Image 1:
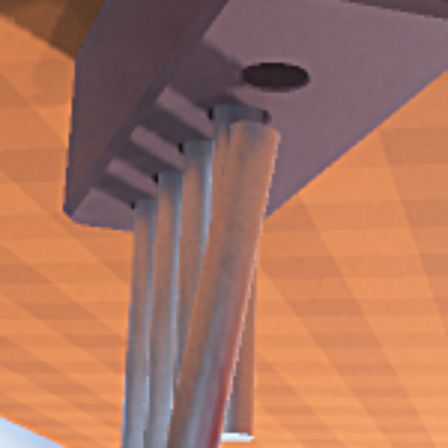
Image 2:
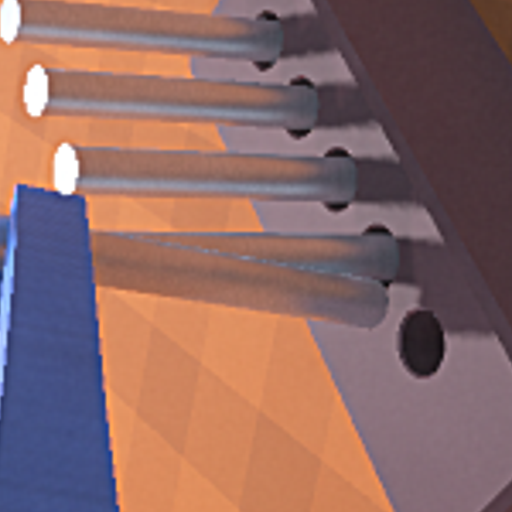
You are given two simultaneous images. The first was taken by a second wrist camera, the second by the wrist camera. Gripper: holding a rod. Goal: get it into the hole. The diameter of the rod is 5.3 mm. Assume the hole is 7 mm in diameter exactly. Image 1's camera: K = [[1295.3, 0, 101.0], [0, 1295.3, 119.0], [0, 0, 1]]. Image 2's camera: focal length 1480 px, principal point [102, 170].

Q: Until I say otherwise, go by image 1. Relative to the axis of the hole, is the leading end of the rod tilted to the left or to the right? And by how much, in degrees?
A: 9° right
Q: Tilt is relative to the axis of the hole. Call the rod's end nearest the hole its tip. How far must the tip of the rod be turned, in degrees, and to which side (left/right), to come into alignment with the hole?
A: 9 degrees, left
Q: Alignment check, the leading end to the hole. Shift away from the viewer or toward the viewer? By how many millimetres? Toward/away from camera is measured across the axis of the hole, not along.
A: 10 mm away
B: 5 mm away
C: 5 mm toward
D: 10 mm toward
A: C
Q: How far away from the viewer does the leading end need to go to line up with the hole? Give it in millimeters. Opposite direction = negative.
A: -5
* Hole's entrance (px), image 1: [273, 78]
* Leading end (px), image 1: [254, 131]
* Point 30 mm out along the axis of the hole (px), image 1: [267, 366]
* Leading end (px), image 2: [371, 304]
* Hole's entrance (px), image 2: [420, 343]
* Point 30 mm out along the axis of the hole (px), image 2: [177, 350]
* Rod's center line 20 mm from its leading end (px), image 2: [222, 279]
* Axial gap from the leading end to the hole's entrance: 4 mm
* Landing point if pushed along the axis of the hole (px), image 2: [401, 303]
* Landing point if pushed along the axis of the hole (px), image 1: [255, 96]
